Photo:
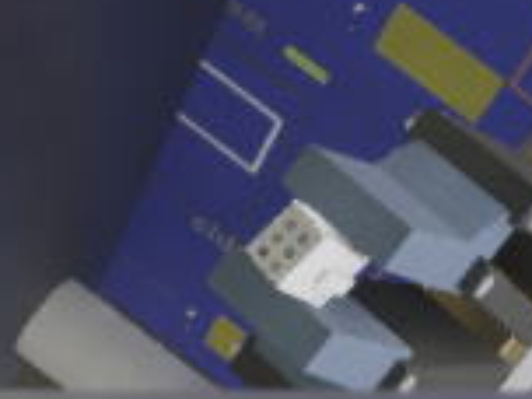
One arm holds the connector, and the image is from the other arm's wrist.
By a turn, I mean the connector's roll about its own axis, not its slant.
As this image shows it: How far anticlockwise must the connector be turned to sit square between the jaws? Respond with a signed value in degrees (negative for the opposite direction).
7
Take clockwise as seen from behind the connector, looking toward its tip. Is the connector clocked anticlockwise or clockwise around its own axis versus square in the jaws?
Anticlockwise
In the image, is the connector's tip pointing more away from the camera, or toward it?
Toward
